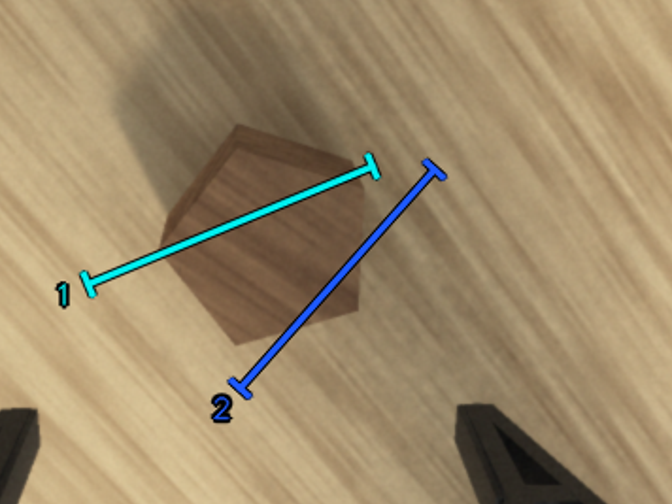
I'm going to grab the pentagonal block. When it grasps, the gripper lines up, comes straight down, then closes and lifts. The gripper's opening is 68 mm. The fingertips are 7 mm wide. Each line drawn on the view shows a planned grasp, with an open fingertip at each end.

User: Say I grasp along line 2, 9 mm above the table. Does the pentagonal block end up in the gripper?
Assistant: No.
